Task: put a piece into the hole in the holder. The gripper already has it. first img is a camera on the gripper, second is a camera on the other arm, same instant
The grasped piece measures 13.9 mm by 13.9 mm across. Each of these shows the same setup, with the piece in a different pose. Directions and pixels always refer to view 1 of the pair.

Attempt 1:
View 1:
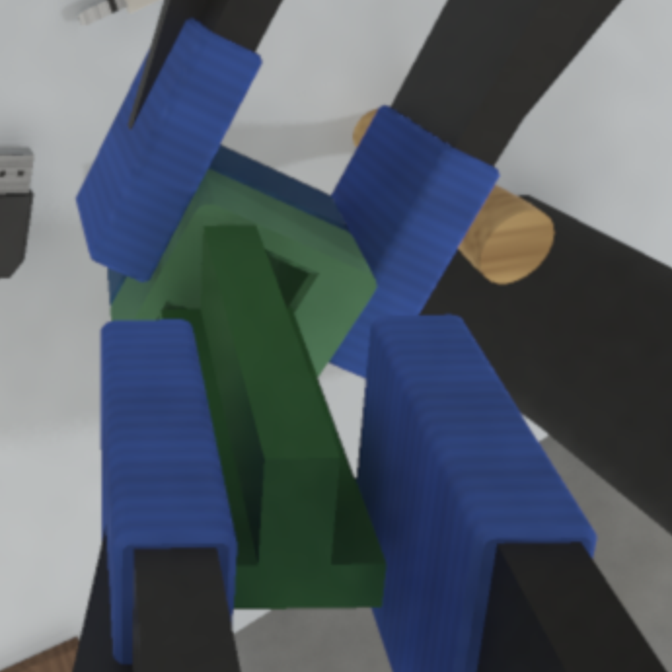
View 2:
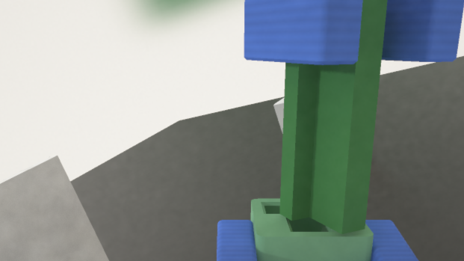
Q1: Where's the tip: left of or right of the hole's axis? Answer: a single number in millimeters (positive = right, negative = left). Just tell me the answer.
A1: -1
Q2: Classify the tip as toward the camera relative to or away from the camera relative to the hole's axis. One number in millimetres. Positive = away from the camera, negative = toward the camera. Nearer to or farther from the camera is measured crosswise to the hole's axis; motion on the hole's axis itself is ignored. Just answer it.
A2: -5
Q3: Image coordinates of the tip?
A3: (227, 285)

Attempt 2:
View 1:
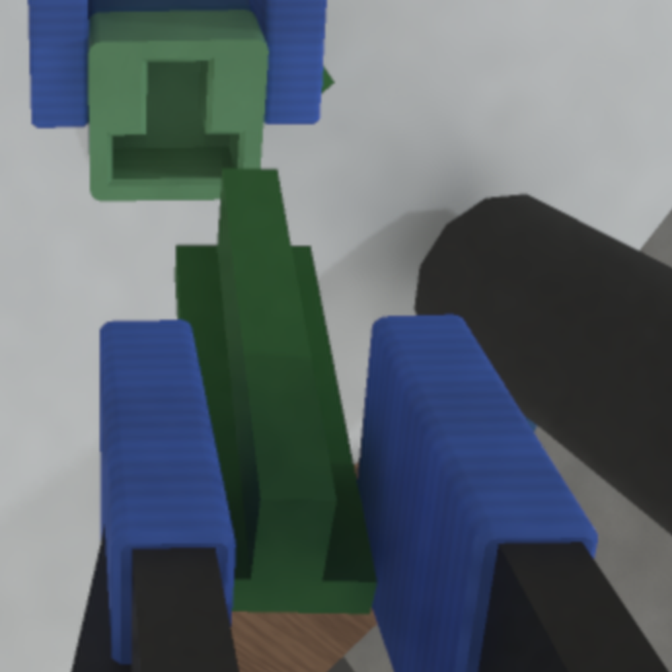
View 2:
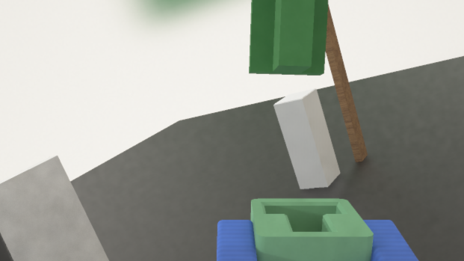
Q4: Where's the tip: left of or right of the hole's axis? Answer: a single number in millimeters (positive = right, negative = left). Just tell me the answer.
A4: 5
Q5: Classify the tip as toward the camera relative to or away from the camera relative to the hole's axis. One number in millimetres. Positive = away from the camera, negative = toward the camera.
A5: 0
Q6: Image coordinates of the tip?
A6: (245, 224)
